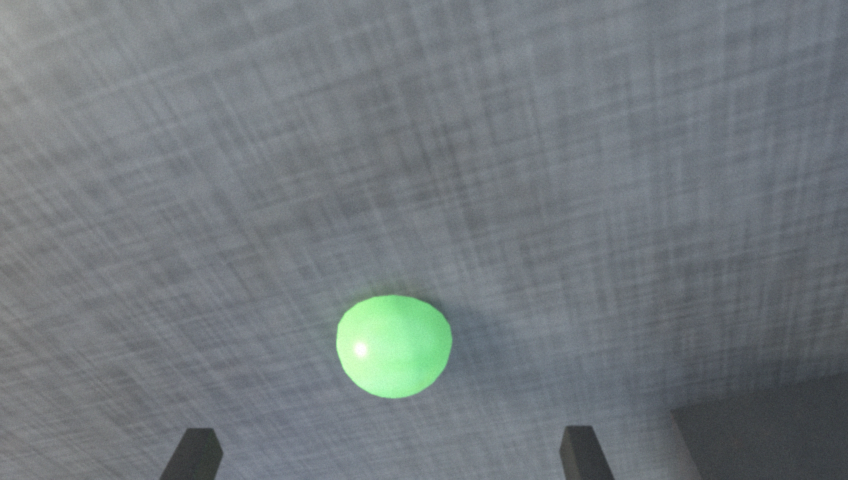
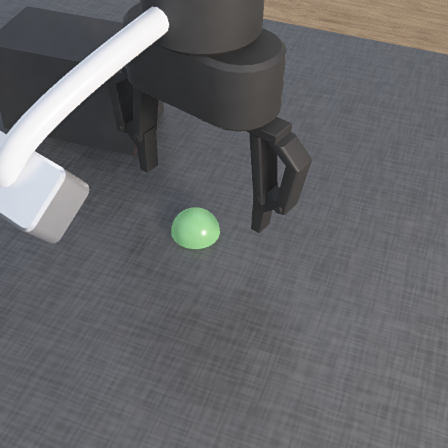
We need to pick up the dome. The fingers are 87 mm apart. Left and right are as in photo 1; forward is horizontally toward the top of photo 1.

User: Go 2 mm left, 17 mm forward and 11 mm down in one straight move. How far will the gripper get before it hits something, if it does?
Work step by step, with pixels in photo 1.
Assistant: Path of the gripper's tip: (389, 440) to (383, 361)
Height above the table: 28 mm to 17 mm
Nothing is in the way.
Answer: All the way
